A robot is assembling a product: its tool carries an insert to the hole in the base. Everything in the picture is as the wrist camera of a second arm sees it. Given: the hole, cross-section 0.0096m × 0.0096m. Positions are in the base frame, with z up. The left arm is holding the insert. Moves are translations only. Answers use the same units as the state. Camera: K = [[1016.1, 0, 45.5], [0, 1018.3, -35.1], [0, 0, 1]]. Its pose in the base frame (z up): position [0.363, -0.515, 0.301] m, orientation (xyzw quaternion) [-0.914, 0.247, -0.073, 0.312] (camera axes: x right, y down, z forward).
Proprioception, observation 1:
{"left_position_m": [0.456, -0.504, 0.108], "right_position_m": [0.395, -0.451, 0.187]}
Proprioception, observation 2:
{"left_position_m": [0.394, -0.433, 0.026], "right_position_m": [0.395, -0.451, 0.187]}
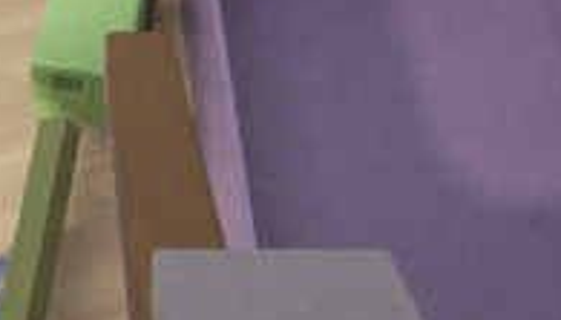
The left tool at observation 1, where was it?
[0.456, -0.504, 0.108]
